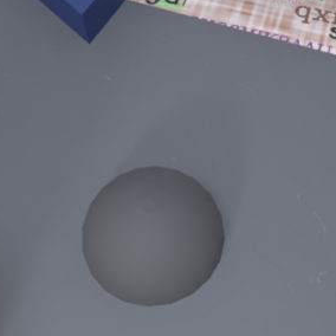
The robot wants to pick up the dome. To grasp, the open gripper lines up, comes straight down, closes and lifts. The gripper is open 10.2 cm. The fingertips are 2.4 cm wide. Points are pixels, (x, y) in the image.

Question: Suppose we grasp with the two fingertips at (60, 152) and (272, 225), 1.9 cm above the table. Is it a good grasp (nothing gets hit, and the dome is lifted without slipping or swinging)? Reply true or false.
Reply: false
